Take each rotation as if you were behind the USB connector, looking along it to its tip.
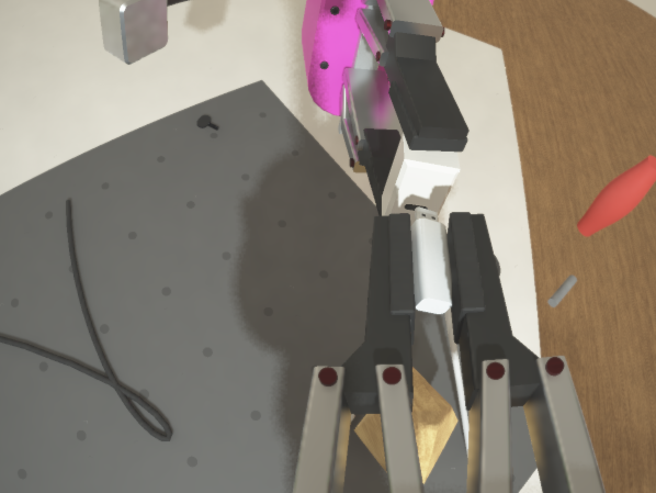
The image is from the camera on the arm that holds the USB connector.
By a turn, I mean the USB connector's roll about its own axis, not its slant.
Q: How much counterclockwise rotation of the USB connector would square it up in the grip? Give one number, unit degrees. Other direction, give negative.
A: 25
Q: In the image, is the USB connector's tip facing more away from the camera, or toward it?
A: Away
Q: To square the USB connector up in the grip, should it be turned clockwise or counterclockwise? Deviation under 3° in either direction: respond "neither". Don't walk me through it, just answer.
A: Counterclockwise
